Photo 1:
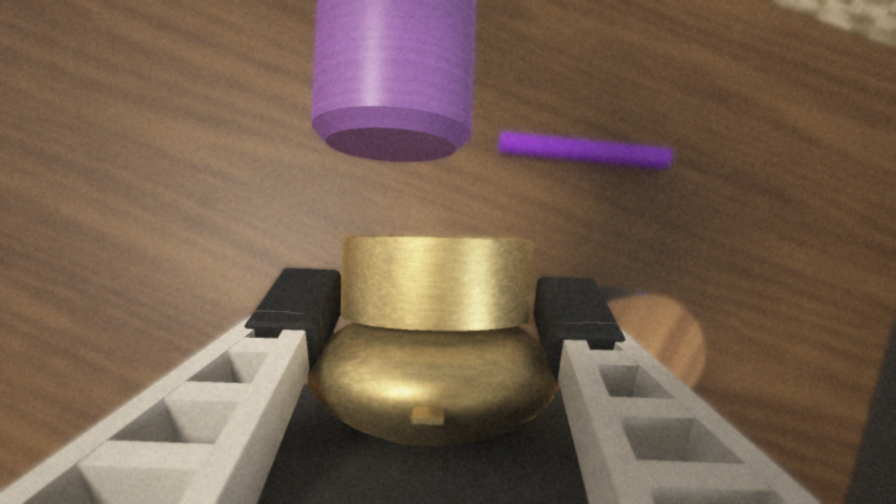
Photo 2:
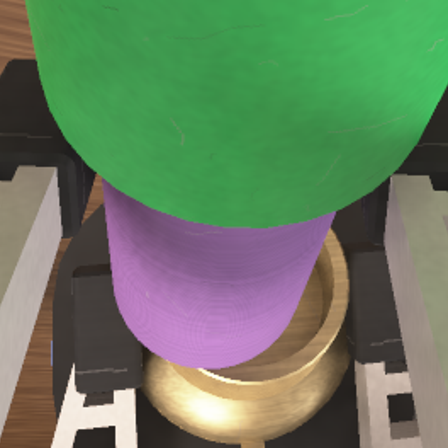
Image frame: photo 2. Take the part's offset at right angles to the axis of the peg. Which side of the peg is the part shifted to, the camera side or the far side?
The far side, 5.7 mm.

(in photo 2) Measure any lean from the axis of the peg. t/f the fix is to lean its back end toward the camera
true

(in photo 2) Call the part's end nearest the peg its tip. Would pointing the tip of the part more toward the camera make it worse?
Yes

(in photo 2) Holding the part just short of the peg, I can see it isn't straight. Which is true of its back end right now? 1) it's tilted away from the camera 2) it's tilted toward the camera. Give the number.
1

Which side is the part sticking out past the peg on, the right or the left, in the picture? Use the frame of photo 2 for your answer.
right

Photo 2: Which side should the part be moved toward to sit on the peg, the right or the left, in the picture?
left
